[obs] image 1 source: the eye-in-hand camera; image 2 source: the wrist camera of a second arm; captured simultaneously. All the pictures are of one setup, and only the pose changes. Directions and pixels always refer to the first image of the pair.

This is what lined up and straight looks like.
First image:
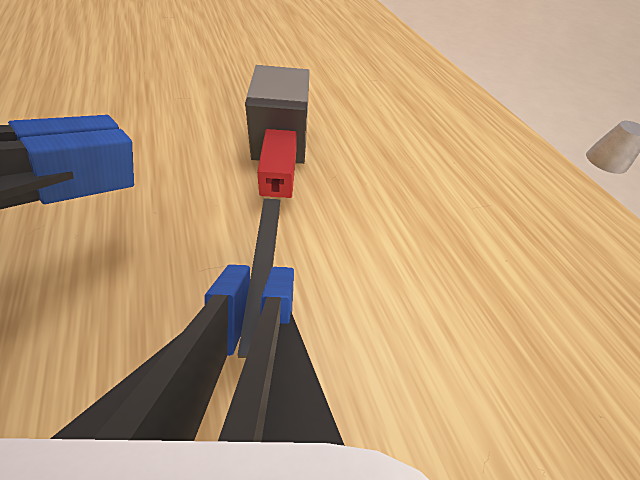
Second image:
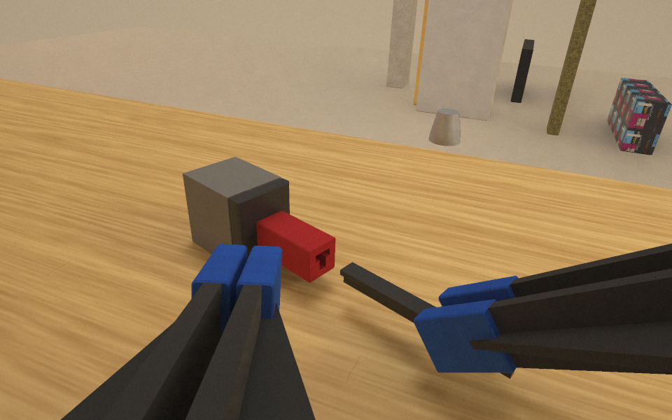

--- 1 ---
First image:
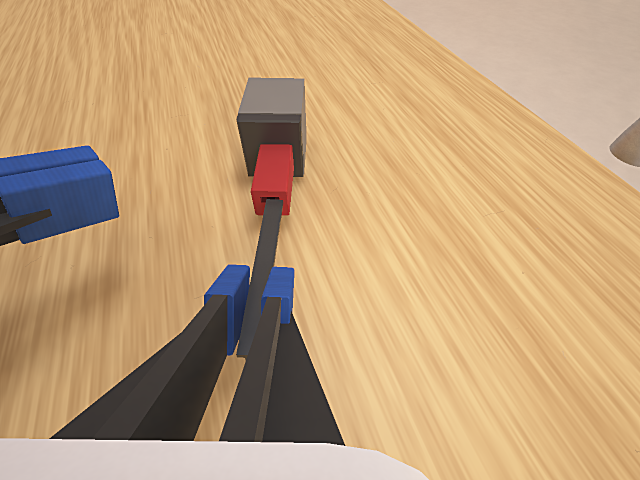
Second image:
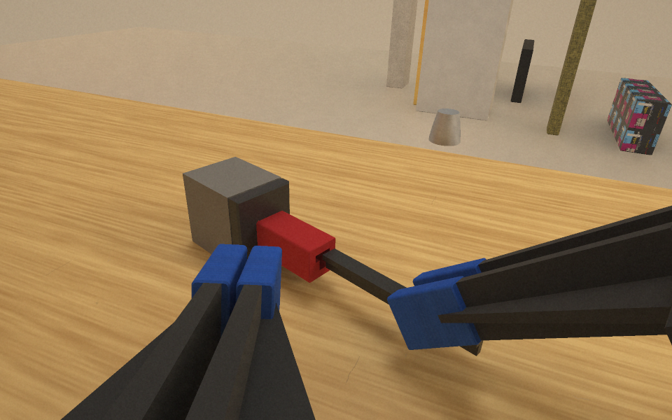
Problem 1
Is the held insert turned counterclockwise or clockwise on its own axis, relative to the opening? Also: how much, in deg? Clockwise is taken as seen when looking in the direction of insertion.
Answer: Clockwise, 2°
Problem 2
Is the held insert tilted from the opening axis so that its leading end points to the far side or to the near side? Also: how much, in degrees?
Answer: 0°
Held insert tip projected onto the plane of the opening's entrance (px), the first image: (275, 203)
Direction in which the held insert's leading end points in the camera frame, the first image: [0.02, -0.77, 0.64]

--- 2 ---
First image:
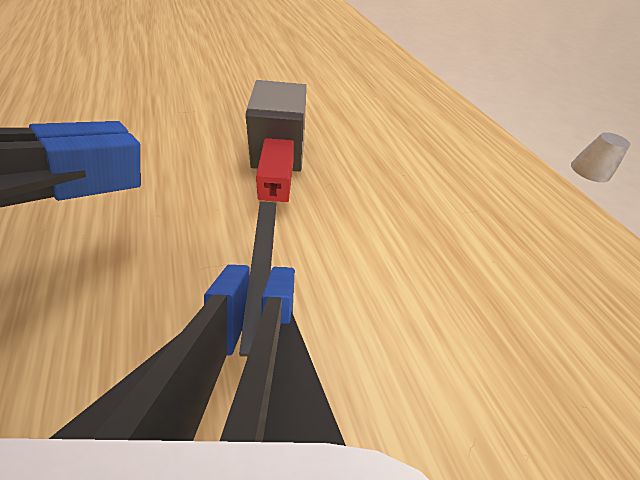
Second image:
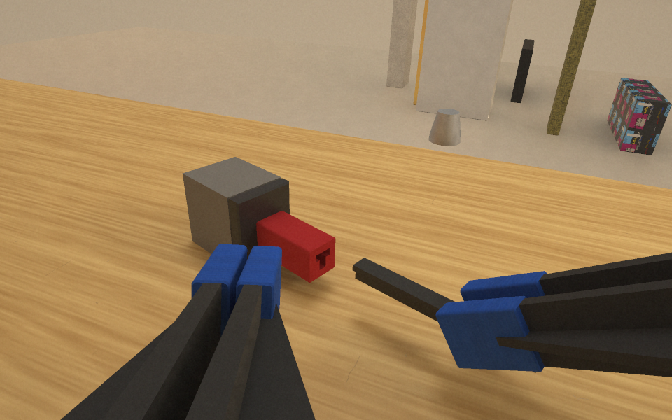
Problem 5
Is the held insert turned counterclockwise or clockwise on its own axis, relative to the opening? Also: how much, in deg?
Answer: Clockwise, 2°
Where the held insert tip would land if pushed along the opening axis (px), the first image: (272, 181)
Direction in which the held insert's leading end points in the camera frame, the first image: [-0.04, -0.75, 0.67]
